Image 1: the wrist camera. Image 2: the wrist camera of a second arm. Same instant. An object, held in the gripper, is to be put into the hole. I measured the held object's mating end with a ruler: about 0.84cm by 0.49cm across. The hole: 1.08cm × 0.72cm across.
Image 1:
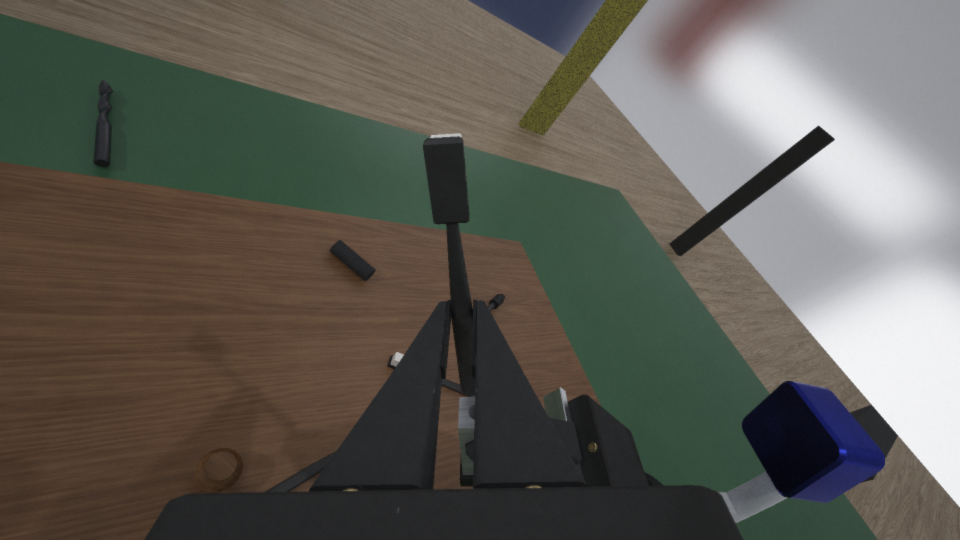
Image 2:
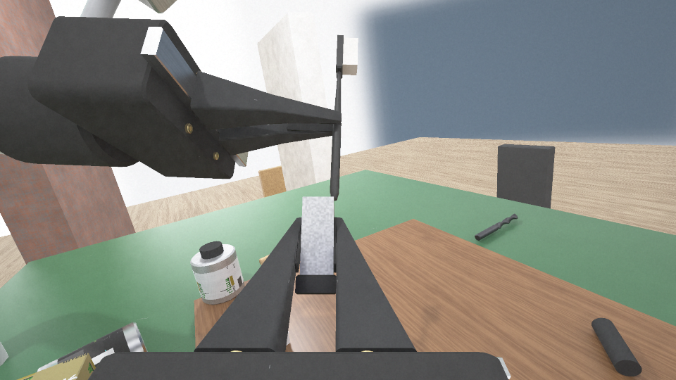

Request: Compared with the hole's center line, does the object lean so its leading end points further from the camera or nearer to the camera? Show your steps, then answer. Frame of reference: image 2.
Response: Leading end at (334, 199)
50 mm back along its center line: (337, 117)
If it were straight, that would be at (334, 115)
The difference has a component of 1.3 px further from the camera
At about 0.93 px/mm, that's 1.3 / 0.93 = 1.4 mm
Its back end leans asin(1.4 / 50) = 2° that way, so its leading end points nearer to the camera
So: nearer
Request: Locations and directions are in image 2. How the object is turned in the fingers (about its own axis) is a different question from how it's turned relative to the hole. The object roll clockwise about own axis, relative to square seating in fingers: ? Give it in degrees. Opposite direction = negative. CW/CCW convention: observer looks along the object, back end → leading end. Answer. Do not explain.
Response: 0
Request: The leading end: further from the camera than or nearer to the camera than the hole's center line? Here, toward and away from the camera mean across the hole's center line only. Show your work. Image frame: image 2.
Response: Image 2: leading end at (334, 199), hole at (319, 201)
Image 1: leading end at (471, 393), hole at (481, 411)
Let g be the gap along the axis, d the offset away from image 2's camera, and s the offset to the right in image 2
s ≈ 7.6 mm
In image 2 it looks 1.3 mm out along the axis: 0.97 g - 0.26 d + 0.01 s = 1.3
In image 1 it looks -3.8 mm across the axis (right is positive): -1.0 d = -3.8
Solving: g = 2.3 mm, d = 3.8 mm
So: further
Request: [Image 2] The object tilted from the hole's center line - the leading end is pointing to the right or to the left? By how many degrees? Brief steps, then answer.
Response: Leading end at (334, 199)
50 mm back along its center line: (337, 117)
If it were straight, that would be at (334, 115)
The difference has a component of 3.0 px to the right
At about 1.72 px/mm, that's 3.0 / 1.72 = 1.7 mm
Its back end leans asin(1.7 / 50) = 2° that way, so its leading end points to the left
So: left, 2°
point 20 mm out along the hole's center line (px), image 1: (479, 380)
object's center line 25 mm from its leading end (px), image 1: (466, 351)
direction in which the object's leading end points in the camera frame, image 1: [0.06, 0.83, 0.56]
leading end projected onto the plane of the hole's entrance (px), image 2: (334, 203)
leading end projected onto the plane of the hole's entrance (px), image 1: (471, 396)
